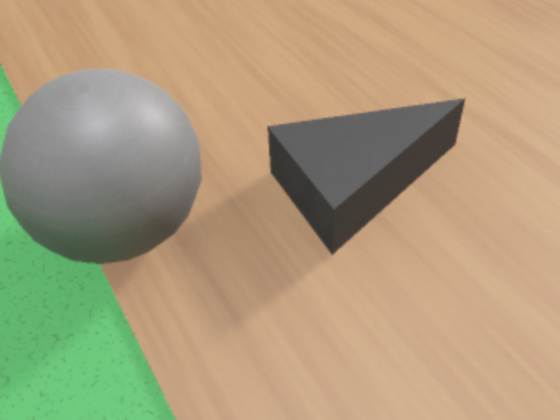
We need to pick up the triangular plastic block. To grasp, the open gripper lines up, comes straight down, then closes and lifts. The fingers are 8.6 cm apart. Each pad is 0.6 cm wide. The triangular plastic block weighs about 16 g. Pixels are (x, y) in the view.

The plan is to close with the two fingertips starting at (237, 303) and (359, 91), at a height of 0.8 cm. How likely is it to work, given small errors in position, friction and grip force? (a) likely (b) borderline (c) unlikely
b
